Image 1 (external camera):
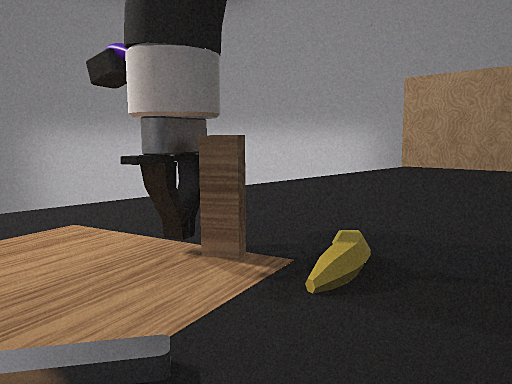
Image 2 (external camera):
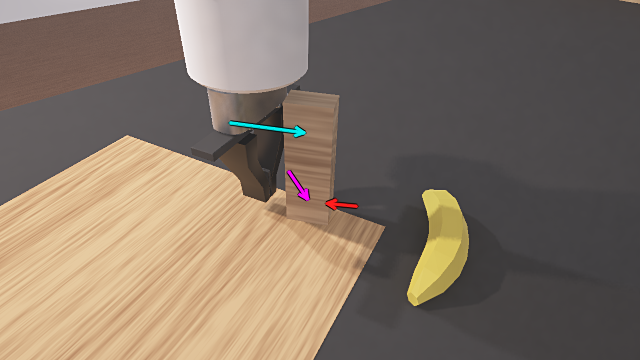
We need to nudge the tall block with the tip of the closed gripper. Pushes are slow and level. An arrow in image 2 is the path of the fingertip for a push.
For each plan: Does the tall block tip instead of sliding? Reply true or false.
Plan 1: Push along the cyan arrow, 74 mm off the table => true
